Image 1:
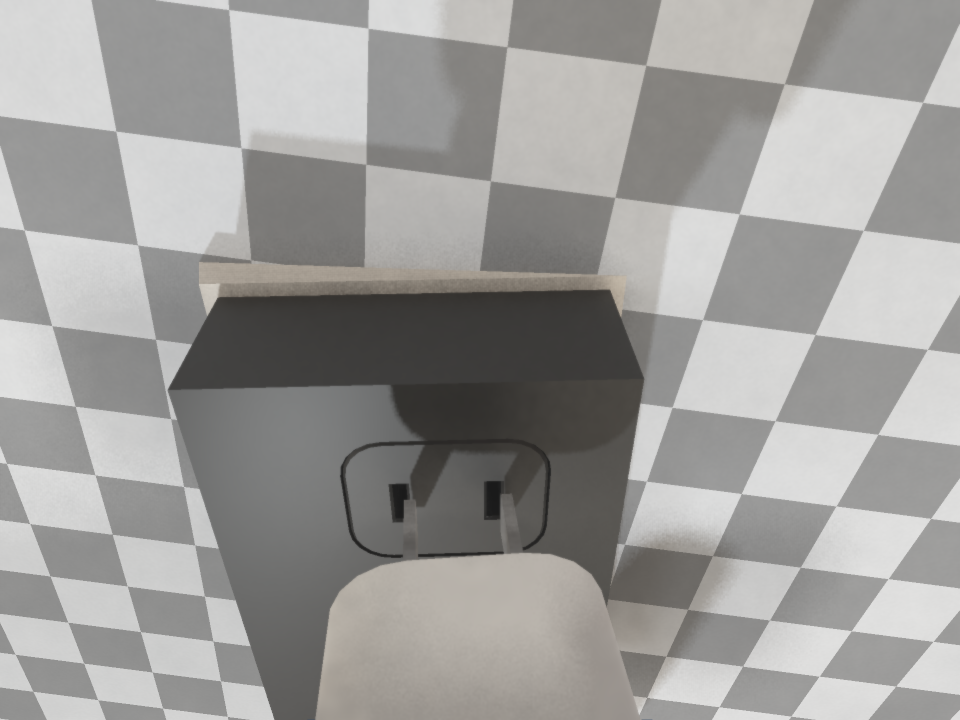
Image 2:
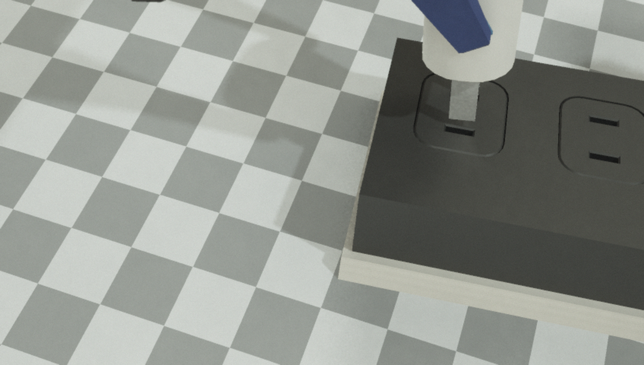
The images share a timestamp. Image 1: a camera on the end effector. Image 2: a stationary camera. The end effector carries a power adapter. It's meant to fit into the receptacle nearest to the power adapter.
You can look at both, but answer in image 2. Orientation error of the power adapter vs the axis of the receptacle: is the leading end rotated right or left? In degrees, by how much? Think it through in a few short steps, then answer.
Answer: Leading end at (464,102)
10 mm back along its center line: (467,70)
If it were straight, that would be at (471,72)
The difference has a component of 4.7 px left
At about 4.21 px/mm, that's 4.7 / 4.21 = 1.1 mm
Its back end leans asin(1.1 / 10) = 6° that way, so its leading end points right
Answer: 6° right
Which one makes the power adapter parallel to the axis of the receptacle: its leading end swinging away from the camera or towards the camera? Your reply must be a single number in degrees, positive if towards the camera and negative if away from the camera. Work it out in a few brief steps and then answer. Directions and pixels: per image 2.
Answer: If it were straight, the power adapter would be seen about 48° from end-on
It's seen about 50° from end-on
Its back end leans 50 - 48 = 2° away from the camera, so its leading end points towards the camera
Answer: -2
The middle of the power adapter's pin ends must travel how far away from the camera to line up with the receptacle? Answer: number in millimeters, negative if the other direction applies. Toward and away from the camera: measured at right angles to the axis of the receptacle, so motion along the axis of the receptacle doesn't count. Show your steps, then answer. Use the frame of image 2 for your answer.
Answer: Image 2: leading end at (464,102), receptacle at (462,112)
Image 1: leading end at (458,513), receptacle at (447,502)
Let g be the gap along the axis, d the offset away from image 2's camera, and s the offset to the right in image 2
s ≈ 0.0 mm
In image 2 it looks 2.5 mm out along the axis: 0.73 g + 0.68 d = 2.5
In image 1 it looks 1.5 mm across the axis (right is positive): 1.0 d - 0.03 s = 1.5
Solving: g = 2.0 mm, d = 1.5 mm
Answer: -1.5
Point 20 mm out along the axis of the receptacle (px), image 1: (446,633)
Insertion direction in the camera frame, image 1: [-0.04, -0.57, 0.82]
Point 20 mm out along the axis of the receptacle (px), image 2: (477,50)
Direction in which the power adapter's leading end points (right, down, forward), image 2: [0.05, 0.70, 0.71]
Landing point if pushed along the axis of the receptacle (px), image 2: (462,108)
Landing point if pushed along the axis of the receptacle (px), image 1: (458,502)
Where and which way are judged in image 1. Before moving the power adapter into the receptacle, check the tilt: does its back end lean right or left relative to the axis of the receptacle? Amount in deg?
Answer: 3° right
